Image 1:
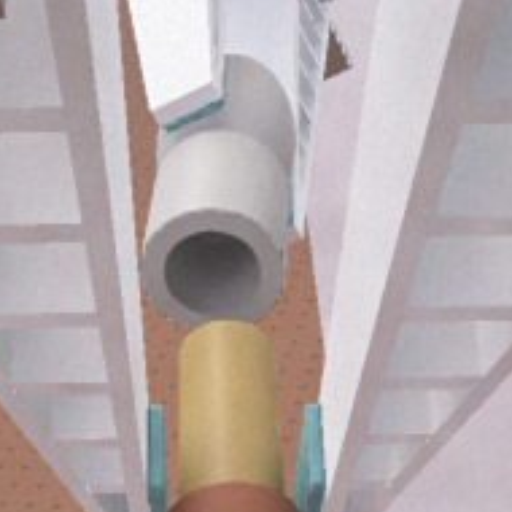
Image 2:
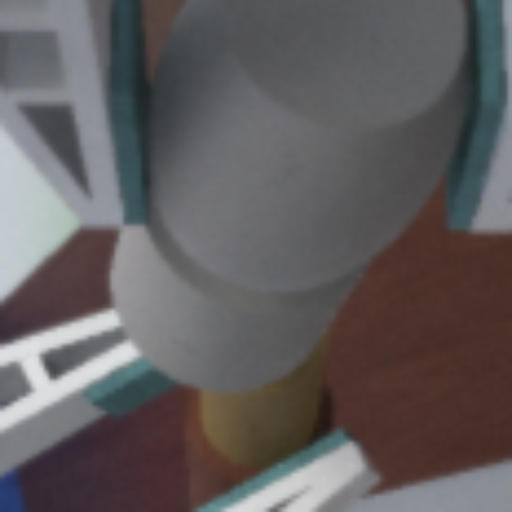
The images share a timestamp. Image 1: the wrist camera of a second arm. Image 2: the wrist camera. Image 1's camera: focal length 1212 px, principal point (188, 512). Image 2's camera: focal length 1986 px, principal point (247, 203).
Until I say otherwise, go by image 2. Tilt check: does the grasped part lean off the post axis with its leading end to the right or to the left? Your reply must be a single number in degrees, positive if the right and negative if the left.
-9

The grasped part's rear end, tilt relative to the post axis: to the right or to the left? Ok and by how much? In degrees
Right, 9°

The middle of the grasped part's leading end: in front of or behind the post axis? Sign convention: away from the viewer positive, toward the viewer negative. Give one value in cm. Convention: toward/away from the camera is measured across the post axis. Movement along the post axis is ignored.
0.0

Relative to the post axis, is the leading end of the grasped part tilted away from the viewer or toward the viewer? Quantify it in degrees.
0°

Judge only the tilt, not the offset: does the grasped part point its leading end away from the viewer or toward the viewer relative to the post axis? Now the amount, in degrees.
0°
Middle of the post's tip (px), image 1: (226, 355)
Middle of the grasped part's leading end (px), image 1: (212, 274)
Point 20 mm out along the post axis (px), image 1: (223, 267)
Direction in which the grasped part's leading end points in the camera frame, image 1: [-0.07, 0.69, -0.72]
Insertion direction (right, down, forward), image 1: [0.01, 0.78, -0.62]
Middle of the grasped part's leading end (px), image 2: (221, 285)
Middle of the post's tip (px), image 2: (262, 328)
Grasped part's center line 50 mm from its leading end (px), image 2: (319, 74)
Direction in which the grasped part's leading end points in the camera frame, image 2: [-0.16, 0.36, 0.92]
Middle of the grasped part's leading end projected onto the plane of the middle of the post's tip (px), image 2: (222, 329)
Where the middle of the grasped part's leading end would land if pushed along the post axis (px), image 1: (214, 336)
